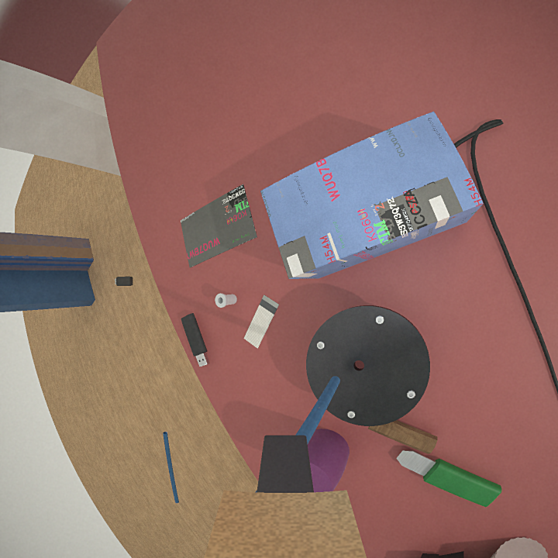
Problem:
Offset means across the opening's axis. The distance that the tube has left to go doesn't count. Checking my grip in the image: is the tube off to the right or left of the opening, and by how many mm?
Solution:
Left, 11.1 mm
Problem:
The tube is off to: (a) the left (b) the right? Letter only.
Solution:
a
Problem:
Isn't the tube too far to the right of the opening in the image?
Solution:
No
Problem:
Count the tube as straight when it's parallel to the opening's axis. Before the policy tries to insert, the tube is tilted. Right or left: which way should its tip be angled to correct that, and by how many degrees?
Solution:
Right, 6 degrees
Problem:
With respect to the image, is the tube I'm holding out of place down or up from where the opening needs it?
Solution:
down
